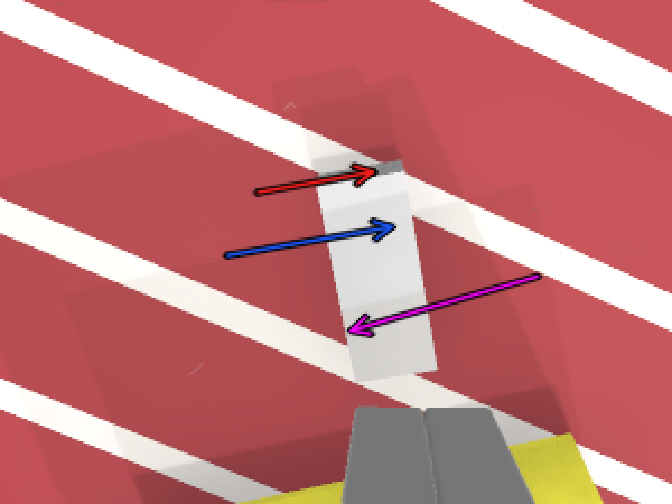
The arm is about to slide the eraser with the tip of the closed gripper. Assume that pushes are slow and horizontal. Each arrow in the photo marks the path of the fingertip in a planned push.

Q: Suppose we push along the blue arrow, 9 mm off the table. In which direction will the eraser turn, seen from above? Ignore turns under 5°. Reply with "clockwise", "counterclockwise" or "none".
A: clockwise

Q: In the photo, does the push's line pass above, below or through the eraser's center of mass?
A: Above it

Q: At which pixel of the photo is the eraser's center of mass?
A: (378, 272)

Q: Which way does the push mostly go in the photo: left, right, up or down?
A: right
